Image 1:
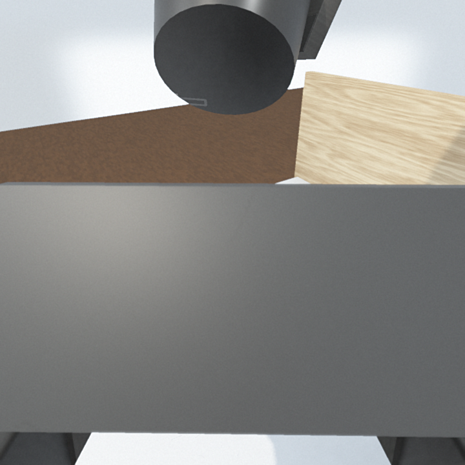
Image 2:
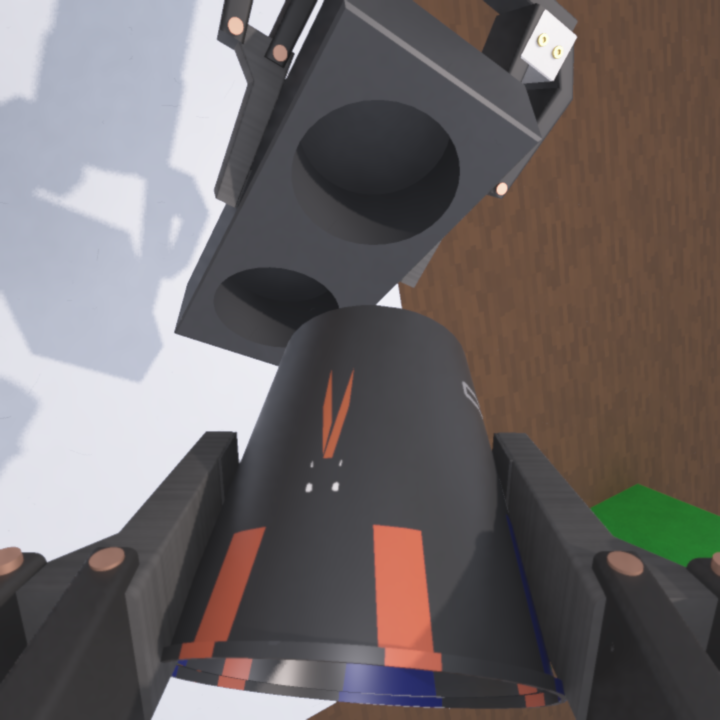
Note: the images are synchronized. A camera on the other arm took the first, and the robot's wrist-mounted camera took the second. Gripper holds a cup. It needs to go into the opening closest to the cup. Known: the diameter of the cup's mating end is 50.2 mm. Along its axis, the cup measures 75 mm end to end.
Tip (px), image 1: (223, 70)
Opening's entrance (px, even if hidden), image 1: (235, 250)
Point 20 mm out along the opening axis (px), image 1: (236, 183)
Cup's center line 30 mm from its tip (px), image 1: (231, 7)
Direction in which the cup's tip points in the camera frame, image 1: [-0.09, 0.96, -0.28]
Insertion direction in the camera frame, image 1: [-0.01, 0.95, -0.31]
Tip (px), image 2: (374, 367)
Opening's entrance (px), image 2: (375, 182)
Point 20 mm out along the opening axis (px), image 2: (375, 222)
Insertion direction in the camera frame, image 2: [0.01, -0.83, 0.56]
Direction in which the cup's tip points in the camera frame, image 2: [0.06, -0.79, 0.61]
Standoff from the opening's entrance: 69 mm
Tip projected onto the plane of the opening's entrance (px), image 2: (373, 205)
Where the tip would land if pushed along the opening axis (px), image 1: (219, 257)

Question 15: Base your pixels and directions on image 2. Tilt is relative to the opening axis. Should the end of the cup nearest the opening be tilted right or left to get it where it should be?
left

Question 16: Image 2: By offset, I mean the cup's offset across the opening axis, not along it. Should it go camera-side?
Yes.

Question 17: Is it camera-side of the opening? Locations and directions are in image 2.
No.

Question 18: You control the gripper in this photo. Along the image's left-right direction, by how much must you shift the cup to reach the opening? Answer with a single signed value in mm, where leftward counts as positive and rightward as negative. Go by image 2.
-1 mm

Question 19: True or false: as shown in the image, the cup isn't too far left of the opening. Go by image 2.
False

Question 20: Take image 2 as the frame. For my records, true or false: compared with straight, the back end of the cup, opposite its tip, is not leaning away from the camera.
True

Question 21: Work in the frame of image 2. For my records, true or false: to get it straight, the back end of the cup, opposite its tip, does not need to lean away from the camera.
False

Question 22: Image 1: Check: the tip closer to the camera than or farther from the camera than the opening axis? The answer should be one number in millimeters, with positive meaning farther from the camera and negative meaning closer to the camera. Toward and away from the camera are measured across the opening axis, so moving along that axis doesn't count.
+8
